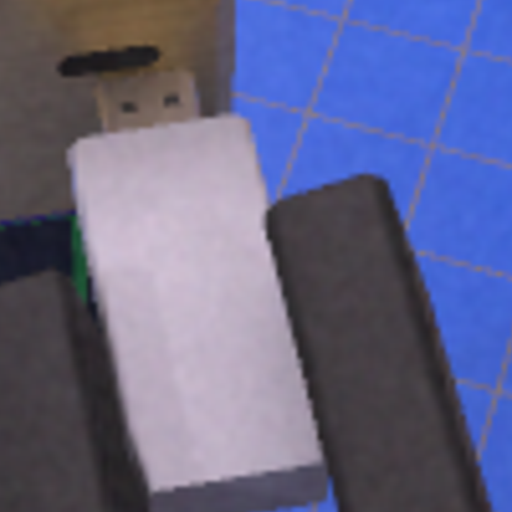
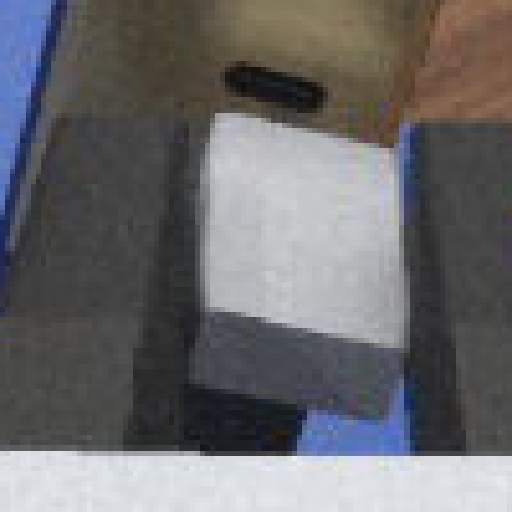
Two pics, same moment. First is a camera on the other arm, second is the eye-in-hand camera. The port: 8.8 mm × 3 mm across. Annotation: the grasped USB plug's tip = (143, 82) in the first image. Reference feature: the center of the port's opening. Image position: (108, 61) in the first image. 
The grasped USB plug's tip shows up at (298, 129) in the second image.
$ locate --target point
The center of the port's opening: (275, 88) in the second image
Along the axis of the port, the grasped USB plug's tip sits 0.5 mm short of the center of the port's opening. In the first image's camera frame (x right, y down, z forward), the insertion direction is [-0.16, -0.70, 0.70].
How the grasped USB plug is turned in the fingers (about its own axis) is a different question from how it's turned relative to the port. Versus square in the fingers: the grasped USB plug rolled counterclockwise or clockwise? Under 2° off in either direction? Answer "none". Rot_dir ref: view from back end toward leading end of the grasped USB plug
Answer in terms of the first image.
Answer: clockwise
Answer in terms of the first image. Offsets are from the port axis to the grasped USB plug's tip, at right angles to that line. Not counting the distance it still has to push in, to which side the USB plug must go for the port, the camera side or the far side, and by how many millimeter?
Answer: To the camera side, 3 mm.
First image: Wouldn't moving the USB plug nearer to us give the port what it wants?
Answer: Yes
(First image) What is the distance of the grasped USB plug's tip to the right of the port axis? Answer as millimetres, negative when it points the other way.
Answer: +2
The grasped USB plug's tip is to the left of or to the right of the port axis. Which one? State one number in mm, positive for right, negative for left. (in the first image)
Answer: +2
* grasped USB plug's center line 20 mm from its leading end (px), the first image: (188, 277)
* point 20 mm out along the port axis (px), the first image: (152, 256)
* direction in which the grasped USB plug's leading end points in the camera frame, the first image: [-0.16, -0.70, 0.70]
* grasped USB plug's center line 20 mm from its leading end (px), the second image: (297, 233)
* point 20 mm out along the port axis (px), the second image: (270, 187)
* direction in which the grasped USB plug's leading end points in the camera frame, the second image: [-0.02, -0.37, 0.93]
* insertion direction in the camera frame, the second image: [-0.02, -0.37, 0.93]
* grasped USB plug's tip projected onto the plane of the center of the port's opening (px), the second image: (298, 127)
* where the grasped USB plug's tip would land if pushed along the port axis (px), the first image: (142, 77)
